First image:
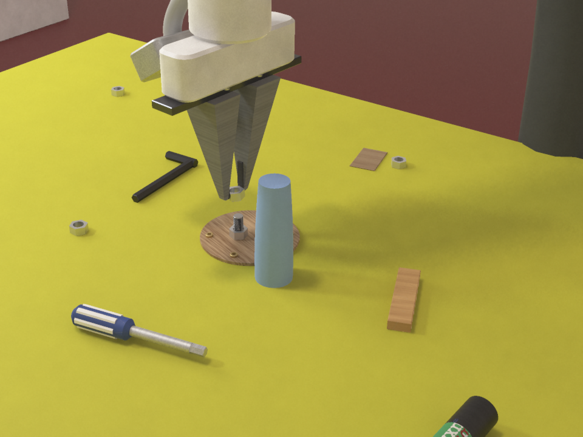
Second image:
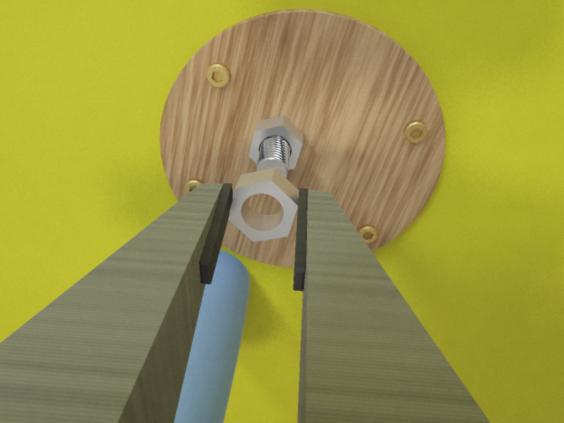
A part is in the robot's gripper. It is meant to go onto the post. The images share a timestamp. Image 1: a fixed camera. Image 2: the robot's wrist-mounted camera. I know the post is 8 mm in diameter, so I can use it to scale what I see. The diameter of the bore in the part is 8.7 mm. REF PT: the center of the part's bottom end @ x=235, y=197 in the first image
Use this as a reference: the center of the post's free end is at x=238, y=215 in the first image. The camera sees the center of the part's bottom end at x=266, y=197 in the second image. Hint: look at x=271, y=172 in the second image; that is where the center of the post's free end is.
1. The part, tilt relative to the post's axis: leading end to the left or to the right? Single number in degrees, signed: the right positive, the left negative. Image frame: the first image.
5

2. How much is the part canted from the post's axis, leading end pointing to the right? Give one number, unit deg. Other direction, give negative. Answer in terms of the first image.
5

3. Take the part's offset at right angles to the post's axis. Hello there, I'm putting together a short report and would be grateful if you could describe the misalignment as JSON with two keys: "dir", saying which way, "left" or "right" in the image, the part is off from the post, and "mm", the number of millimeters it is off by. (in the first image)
{"dir": "left", "mm": 2}

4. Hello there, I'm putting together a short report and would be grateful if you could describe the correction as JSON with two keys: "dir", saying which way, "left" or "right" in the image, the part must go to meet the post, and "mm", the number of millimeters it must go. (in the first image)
{"dir": "right", "mm": 2}

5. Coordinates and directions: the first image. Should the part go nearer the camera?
Yes

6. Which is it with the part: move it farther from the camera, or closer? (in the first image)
Move it closer to the camera, 2 mm.
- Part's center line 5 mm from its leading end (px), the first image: x=235, y=192
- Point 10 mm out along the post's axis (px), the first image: x=238, y=204
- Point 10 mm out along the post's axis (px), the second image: x=268, y=194
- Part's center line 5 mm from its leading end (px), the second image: x=263, y=208
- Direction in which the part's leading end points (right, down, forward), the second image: [0.09, -0.47, 0.88]
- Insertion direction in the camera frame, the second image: [0.07, -0.55, 0.83]
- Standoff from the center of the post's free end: 15 mm
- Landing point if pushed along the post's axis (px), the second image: x=271, y=163
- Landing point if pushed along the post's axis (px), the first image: x=236, y=214
